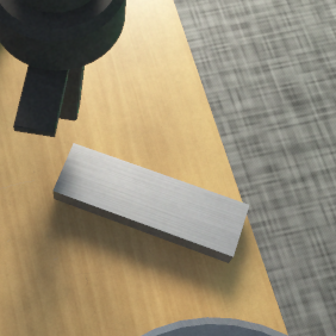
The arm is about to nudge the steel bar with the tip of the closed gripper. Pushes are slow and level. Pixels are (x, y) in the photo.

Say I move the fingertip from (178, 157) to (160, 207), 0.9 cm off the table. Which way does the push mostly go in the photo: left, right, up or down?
down

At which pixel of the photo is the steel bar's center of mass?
(149, 201)

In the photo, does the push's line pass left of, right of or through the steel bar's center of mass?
Right of it

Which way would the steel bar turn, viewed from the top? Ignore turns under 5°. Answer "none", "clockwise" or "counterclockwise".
clockwise
